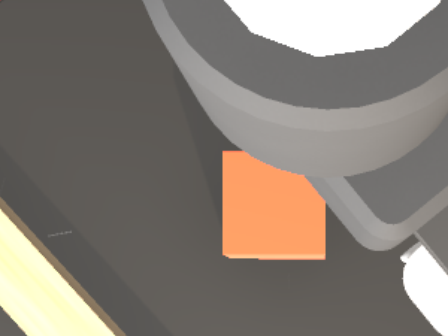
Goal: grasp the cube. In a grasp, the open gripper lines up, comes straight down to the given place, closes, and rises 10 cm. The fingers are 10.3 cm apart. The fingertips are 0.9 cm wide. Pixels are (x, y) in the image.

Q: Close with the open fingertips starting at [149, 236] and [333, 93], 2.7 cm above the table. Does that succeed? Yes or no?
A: No
